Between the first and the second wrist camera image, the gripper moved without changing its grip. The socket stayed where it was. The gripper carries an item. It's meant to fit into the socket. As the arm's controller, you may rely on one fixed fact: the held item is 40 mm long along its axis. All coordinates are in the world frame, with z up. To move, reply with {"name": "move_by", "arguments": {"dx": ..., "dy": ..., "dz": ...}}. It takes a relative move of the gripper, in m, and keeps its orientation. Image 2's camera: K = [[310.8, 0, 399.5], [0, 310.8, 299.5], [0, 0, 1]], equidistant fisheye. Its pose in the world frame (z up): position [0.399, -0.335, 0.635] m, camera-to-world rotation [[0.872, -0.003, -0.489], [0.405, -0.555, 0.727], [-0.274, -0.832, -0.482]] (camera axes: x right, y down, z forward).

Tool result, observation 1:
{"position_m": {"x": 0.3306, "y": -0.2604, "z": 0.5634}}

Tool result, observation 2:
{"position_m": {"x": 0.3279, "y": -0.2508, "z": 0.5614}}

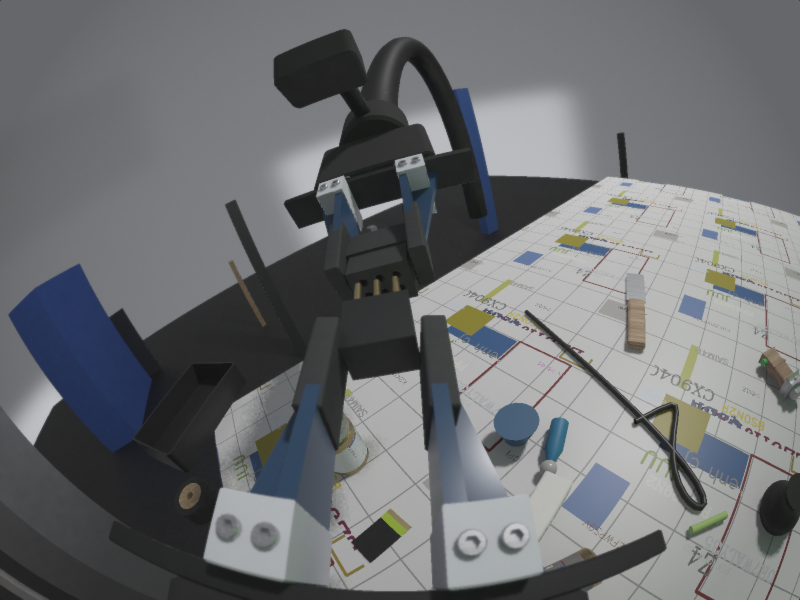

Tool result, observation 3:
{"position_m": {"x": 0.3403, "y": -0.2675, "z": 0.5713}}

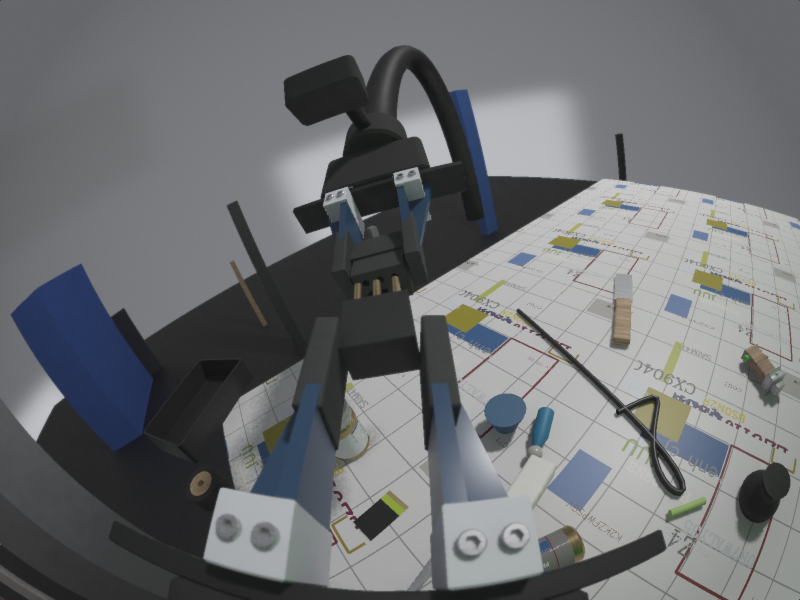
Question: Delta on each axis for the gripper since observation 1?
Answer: {"x": 0.0097, "y": -0.0071, "z": 0.0079}
